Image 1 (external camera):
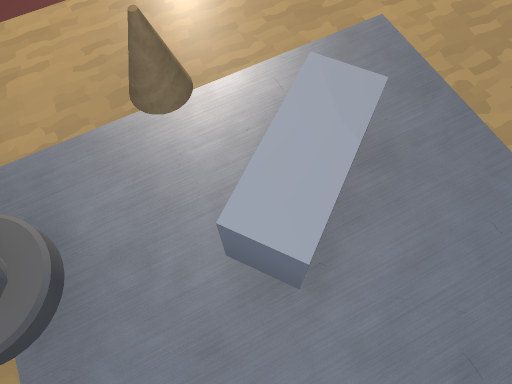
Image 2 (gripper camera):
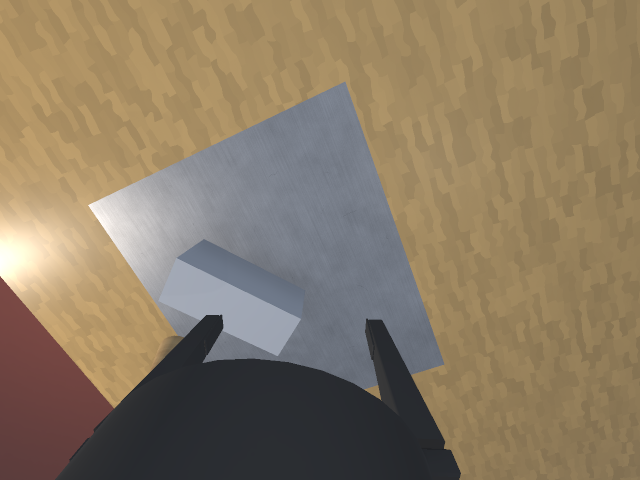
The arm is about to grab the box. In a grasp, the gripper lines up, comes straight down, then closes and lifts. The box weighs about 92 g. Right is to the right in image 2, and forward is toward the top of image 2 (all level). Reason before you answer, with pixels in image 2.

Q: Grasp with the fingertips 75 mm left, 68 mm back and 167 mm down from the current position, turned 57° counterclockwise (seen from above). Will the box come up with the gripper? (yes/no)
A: Open fingertips: [233, 306] and [261, 263]
Their height above the table: 5 mm
Way in: clear.
The fingers overlap it by 52 mm from their tips.
Width at the pads: 50 mm
Once gripped, the pads press on it about 5° from head-on.
Weight: about 92 g
Center of mass: [239, 295], 2 mm horizontally from the middle of where it's gripped
The pads can hold that.
Answer: yes
